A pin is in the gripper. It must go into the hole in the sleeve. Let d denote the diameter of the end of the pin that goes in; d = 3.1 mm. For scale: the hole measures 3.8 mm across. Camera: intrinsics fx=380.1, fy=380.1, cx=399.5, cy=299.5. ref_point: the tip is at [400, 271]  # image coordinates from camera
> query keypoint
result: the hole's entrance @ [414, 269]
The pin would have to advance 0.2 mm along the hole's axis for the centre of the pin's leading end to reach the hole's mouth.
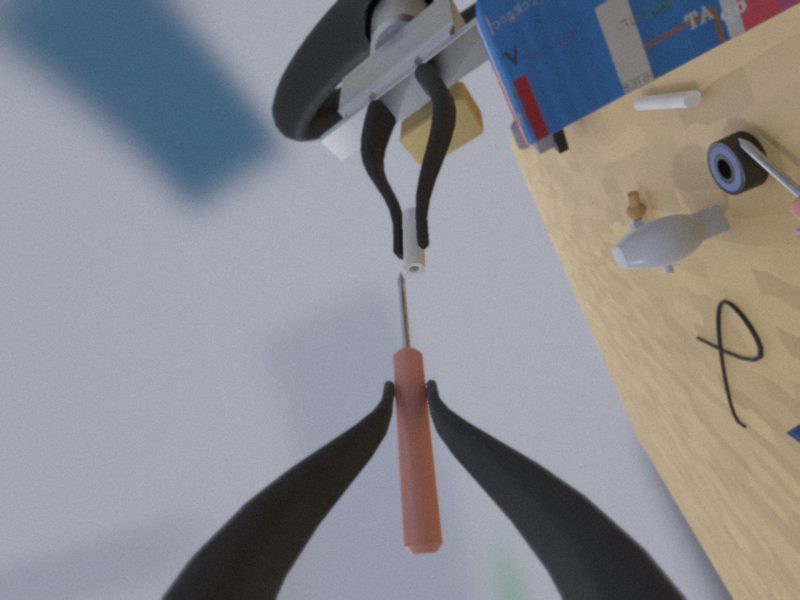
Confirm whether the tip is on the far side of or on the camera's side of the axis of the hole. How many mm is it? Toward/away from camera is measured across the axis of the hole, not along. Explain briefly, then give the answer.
Tip at [400, 271], hole at [414, 269]
Gap along the axis ≈ 0.2 mm
Pushed straight in, it lands at [400, 271]
Its miss has a component of 1.4 px away from the camera
Scale that way ≈ 1.38 px/mm
Offset = 1.4 / 1.38 = 1.0 mm
Answer: 1.0 mm to the far side

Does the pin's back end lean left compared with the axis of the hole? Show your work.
Tip at [400, 271]
50 mm back along its center line: [409, 380]
If it were straight, that would be at [402, 382]
The difference has a component of 6.8 px right
At about 2.76 px/mm, that's 6.8 / 2.76 = 2.5 mm
Its back end leans asin(2.5 / 50) = 3° that way, so its tip points left
Answer: no

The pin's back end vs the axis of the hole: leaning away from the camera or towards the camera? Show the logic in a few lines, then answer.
If it were straight, the pin would be seen about 53° from end-on
It's seen about 51° from end-on
Its back end leans 53 - 51 = 2° towards the camera, so its tip points away from the camera
Answer: towards

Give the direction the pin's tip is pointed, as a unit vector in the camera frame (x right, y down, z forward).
[-0.06, -0.82, 0.56]

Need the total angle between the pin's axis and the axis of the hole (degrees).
3
